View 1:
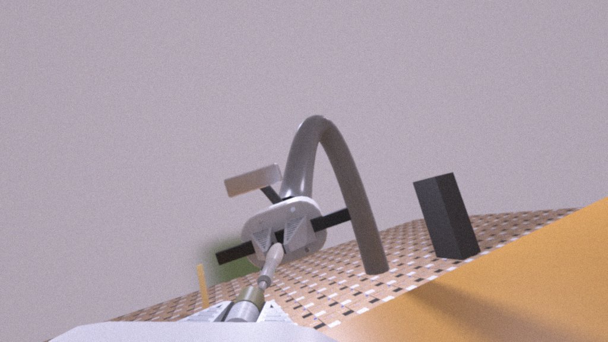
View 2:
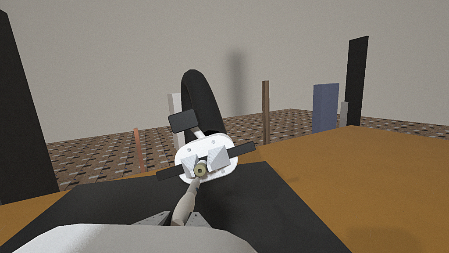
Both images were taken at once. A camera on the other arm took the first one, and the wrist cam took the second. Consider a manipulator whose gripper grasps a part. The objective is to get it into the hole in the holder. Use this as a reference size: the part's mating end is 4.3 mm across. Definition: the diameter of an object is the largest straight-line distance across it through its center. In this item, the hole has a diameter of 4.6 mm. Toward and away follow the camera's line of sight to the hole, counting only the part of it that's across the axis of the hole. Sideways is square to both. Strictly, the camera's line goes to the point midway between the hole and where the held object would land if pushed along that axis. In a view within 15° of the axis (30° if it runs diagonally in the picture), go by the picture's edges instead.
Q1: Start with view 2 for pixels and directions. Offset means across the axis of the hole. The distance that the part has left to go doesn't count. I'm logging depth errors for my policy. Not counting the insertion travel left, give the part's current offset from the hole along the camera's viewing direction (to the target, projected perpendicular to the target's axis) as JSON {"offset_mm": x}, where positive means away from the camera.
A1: {"offset_mm": 3.5}
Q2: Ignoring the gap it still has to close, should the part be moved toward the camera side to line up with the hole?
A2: Yes
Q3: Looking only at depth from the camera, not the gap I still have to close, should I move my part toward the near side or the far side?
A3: Toward the near side.
